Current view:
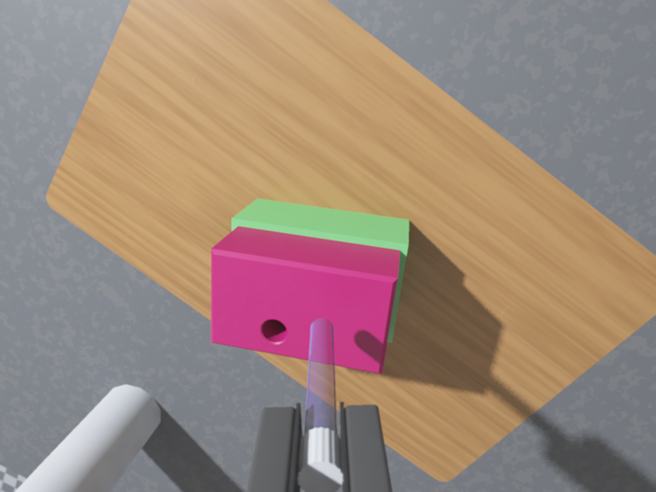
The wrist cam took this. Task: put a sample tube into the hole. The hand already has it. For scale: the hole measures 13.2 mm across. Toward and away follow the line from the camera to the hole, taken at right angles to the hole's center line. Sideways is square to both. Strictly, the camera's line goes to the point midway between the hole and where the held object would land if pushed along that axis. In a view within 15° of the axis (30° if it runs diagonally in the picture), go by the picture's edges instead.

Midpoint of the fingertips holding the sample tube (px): (320, 423)
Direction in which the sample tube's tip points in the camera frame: [-0.01, -0.33, 0.94]
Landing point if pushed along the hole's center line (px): (329, 307)

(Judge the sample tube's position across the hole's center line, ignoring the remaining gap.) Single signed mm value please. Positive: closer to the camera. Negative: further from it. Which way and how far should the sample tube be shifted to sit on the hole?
-26.2

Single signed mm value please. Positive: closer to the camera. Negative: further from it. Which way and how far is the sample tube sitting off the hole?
26.2
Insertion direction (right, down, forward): [0.17, -0.34, 0.93]

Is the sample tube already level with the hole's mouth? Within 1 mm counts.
No

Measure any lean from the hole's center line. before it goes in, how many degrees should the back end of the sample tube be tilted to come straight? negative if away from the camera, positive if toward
-5°

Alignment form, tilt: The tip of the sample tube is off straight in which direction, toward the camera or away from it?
The tip is off straight by 5° away from the camera.
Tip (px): (322, 327)

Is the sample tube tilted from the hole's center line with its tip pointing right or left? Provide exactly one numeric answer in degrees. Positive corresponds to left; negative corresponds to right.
9
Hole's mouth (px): (274, 331)
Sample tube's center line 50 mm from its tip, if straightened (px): (294, 401)
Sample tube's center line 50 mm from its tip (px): (321, 401)
